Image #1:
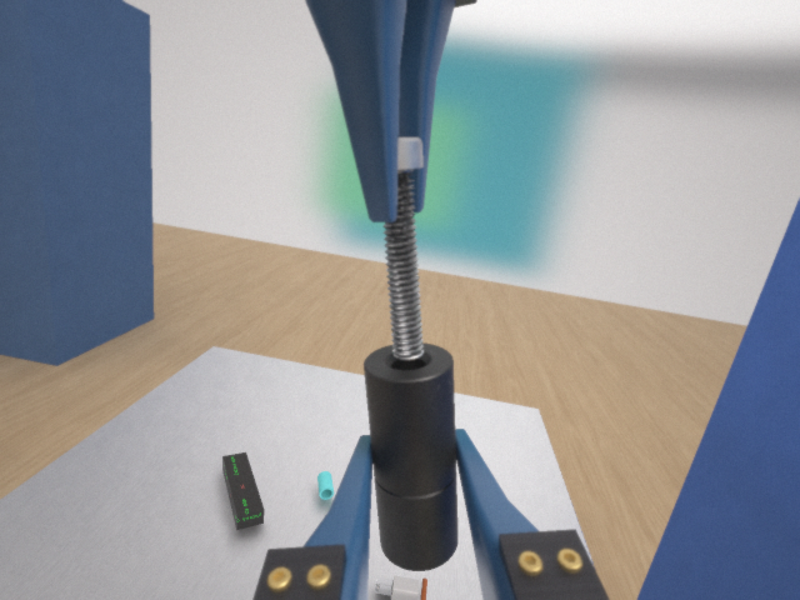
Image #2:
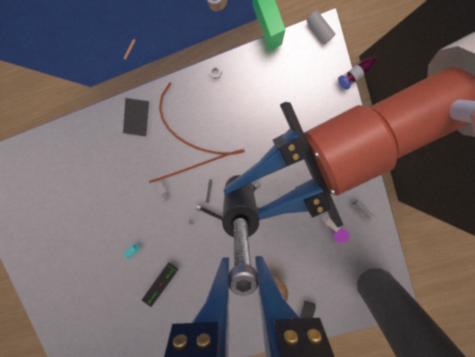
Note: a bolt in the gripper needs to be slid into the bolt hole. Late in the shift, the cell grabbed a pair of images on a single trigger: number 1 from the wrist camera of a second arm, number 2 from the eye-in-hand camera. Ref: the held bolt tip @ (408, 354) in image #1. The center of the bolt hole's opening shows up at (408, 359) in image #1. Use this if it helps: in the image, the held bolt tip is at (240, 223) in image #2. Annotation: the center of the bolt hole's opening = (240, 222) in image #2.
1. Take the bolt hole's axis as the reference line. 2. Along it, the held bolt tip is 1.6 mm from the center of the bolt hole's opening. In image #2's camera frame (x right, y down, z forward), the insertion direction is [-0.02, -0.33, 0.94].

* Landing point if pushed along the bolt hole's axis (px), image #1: (408, 358)
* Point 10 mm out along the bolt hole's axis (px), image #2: (241, 229)

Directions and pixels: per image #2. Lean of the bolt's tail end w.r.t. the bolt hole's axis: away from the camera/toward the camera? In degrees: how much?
0°

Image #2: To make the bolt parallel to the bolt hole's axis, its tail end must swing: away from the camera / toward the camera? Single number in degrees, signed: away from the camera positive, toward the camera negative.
0
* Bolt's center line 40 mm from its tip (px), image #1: (399, 228)

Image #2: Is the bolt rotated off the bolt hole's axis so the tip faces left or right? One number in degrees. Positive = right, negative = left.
0
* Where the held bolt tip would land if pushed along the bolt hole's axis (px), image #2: (240, 222)
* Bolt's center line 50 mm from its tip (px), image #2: (242, 267)
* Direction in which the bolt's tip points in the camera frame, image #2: [-0.02, -0.34, 0.94]
